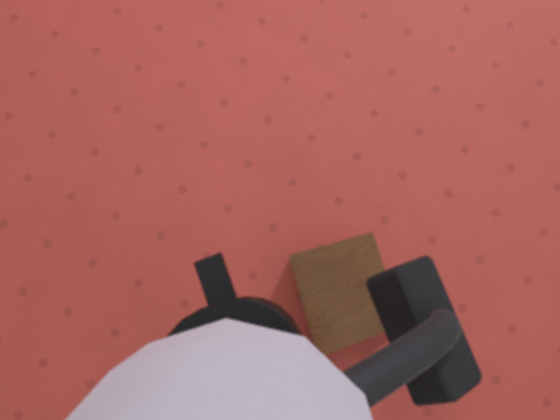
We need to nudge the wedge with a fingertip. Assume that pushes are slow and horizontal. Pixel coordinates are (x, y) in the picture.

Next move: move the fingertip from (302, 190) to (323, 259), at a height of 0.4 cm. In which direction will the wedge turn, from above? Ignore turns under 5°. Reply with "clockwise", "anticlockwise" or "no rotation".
no rotation

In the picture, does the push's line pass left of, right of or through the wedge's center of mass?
Through it

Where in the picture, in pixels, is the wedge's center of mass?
(334, 294)

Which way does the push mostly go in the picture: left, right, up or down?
down
